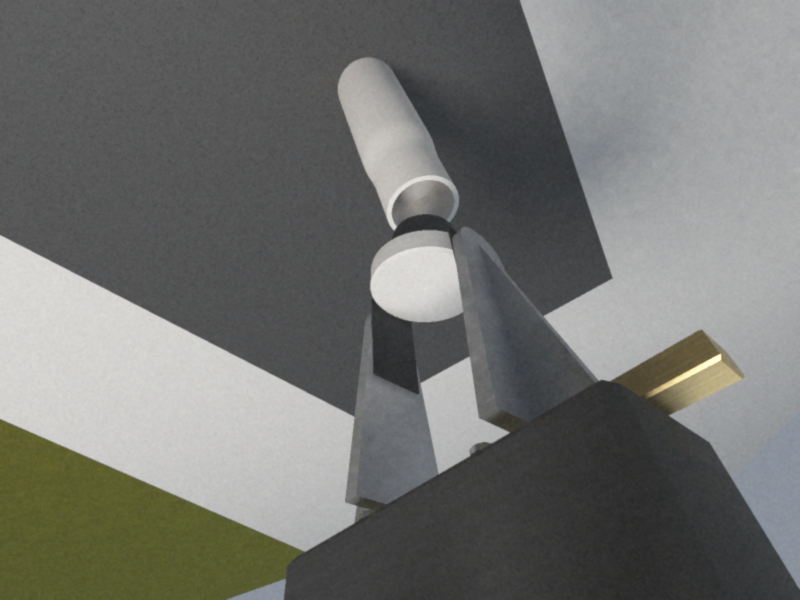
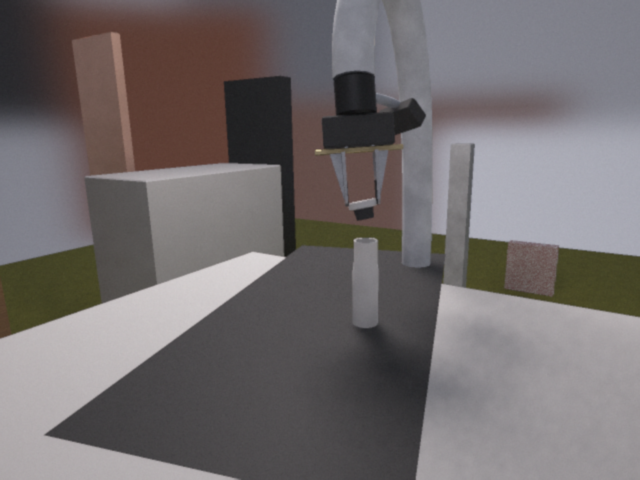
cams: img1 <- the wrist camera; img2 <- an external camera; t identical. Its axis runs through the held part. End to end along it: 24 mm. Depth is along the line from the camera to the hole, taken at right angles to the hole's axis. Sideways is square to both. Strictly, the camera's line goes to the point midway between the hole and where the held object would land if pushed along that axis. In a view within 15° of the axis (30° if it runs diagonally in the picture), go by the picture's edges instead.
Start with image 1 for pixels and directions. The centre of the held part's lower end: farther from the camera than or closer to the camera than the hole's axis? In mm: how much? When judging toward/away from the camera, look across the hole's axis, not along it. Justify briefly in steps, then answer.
Image 1: leading end at [424, 238], hole at [423, 208]
Image 2: leading end at [365, 219], hole at [365, 240]
Let g be the gap along the axis, d the offset away from image 1's camera, and s the offset to the right in image 1
s ≈ -4.5 mm
In image 1 it looks 9.8 mm out along the axis: 0.64 g + 0.77 d + 0.01 s = 9.8
In image 2 it looks 28.1 mm out along the axis: 0.97 g - 0.22 d - 0.09 s = 28.1
Solving: g = 26.5 mm, d = -9.2 mm
Answer: 9.2 mm closer

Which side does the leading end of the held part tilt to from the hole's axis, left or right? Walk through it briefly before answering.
Leading end at [424, 238]
20 mm back along its center line: [426, 280]
If it were straight, that would be at [440, 277]
The difference has a component of 14.3 px left
At about 3.06 px/mm, that's 14.3 / 3.06 = 4.7 mm
Its back end leans asin(4.7 / 20) = 14° that way, so its leading end points right
Answer: right

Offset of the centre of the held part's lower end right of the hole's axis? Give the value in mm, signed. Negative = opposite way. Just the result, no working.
-4.5
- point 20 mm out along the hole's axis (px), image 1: [437, 239]
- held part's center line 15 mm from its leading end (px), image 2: [363, 207]
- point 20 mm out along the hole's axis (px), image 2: [365, 225]
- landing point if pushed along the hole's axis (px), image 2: [365, 238]
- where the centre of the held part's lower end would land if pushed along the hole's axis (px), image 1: [405, 196]
